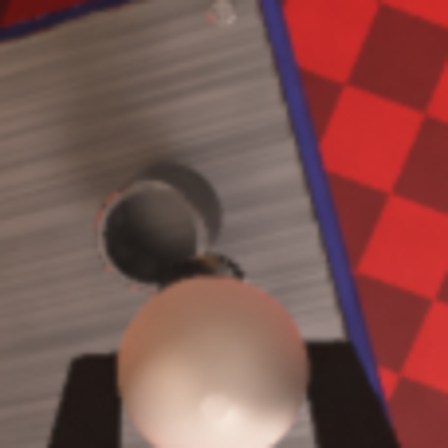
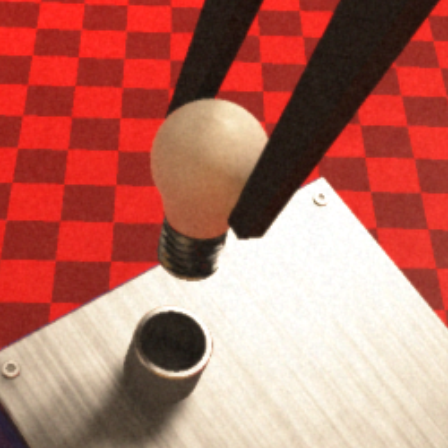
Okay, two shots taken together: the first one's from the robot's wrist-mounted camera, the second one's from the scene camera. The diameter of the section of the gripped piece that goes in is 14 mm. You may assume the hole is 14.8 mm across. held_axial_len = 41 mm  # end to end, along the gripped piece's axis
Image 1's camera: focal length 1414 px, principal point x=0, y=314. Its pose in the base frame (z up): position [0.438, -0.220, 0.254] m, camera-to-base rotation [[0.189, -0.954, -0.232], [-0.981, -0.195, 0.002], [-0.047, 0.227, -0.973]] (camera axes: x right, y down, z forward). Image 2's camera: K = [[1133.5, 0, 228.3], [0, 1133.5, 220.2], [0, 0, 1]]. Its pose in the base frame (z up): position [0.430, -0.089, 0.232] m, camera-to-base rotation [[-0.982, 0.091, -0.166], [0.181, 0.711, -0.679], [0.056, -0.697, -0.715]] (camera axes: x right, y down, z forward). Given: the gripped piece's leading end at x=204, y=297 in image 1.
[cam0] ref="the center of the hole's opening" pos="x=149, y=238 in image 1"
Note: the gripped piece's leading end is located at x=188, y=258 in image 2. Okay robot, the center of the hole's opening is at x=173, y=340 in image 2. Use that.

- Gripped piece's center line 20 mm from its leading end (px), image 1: x=209, y=345
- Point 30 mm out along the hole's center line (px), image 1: x=103, y=292
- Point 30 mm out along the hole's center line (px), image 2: x=202, y=275
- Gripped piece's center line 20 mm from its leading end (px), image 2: x=203, y=192
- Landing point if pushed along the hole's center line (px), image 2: x=175, y=291
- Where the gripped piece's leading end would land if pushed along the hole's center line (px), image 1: x=222, y=268
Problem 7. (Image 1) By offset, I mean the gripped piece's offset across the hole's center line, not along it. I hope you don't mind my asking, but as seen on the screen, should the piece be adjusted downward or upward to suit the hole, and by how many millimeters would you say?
Upward, 3.8 mm
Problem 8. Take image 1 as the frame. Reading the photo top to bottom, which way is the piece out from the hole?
Toward the bottom
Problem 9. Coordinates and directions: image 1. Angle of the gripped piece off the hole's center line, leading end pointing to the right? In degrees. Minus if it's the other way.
-11.7
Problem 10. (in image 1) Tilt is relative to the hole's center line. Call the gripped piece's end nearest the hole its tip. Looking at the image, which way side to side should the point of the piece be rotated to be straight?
Right
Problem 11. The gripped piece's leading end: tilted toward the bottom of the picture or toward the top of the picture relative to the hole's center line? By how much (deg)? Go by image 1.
Up, 1.2°
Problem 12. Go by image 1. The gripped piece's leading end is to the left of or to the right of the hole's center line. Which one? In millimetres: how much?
Right, 11.4 mm
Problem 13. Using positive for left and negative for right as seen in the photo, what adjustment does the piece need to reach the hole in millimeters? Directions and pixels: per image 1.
+11.4 mm
